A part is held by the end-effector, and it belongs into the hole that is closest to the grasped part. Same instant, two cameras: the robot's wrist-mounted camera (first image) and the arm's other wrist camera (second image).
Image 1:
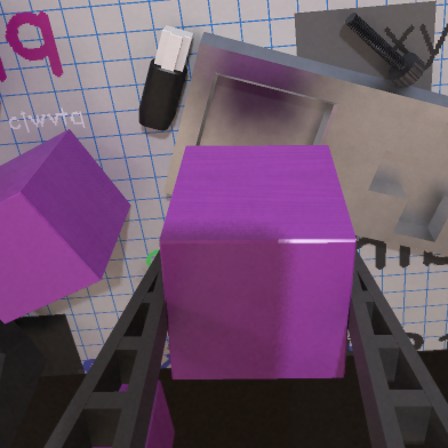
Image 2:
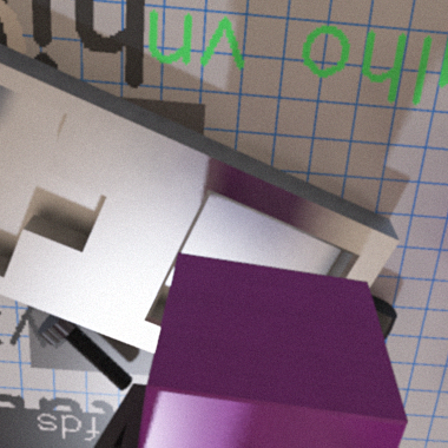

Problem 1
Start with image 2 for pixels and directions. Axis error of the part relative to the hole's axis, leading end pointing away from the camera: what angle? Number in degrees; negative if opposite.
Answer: -1

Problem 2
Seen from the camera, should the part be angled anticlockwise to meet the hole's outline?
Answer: No

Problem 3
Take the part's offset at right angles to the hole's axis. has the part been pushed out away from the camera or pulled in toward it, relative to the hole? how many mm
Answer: pulled in toward the camera, 4.9 mm

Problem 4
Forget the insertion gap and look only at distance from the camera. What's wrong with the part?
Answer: Too close to the camera.

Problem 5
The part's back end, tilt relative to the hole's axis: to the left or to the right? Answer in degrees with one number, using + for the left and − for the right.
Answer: 0

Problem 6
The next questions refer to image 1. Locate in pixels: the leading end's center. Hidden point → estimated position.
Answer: (257, 203)

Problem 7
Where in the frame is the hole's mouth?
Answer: (260, 142)

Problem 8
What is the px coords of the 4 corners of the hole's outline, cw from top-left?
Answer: (217, 76), (334, 106), (298, 201), (191, 176)

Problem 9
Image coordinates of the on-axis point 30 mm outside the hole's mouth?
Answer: (261, 187)

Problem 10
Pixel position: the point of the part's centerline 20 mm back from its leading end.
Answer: (257, 244)

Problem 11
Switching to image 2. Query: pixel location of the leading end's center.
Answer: (256, 342)

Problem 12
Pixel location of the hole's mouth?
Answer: (249, 288)

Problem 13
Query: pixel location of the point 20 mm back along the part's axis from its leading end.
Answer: (256, 399)

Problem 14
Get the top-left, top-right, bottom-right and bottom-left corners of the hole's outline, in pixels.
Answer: (210, 195), (353, 257), (283, 371), (148, 318)

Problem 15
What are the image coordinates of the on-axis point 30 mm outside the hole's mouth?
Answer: (248, 351)

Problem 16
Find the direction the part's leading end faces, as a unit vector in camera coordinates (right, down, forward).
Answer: [0.00, -0.39, 0.92]

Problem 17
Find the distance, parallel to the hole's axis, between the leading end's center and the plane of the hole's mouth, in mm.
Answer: 32.4 mm

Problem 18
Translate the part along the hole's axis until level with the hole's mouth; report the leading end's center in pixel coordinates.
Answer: (256, 275)

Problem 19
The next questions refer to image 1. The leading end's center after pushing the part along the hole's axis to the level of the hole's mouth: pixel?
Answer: (257, 153)
